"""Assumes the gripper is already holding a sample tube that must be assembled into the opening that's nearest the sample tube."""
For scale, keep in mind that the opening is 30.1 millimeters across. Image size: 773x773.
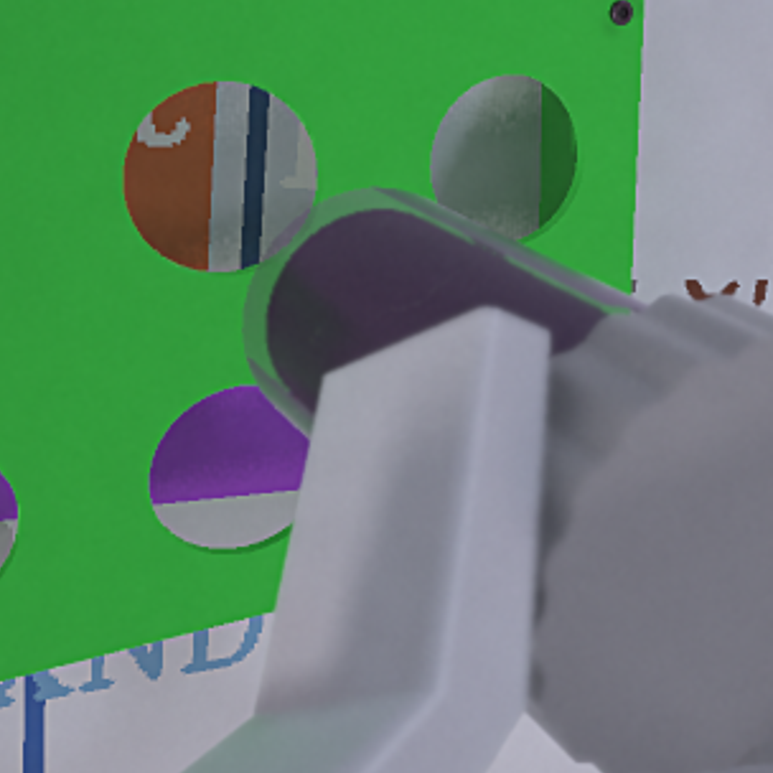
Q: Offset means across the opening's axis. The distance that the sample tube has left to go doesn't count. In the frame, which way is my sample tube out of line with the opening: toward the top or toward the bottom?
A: bottom

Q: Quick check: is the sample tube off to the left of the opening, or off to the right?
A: It's off to the left.

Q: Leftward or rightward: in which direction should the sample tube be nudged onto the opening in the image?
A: Rightward

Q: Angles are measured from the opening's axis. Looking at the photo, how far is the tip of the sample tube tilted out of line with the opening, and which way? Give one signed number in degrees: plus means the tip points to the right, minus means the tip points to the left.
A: -3°

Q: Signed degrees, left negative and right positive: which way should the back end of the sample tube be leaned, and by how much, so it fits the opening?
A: -3°

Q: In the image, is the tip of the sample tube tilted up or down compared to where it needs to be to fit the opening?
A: up
